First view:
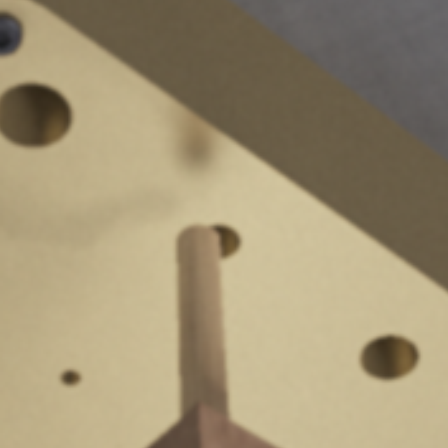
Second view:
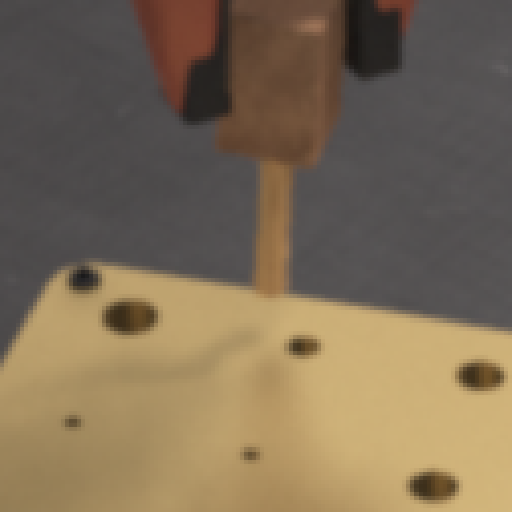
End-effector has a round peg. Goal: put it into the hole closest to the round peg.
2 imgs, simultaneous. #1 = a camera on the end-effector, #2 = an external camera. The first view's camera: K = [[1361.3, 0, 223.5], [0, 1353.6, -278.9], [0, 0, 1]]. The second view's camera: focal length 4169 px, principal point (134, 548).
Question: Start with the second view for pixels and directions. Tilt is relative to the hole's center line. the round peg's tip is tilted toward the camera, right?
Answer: no

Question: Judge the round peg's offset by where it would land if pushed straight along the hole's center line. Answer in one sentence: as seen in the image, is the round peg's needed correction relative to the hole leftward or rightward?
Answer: Its needed correction is rightward.

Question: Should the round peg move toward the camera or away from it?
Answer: toward

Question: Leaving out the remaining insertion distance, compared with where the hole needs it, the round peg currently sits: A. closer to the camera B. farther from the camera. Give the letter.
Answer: B

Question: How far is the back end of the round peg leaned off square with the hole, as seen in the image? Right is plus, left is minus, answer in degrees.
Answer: 3°

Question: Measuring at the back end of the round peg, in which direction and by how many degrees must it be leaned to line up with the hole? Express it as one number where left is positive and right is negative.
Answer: +3°

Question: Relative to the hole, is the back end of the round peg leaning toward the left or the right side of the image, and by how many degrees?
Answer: Toward the right side, 3 degrees
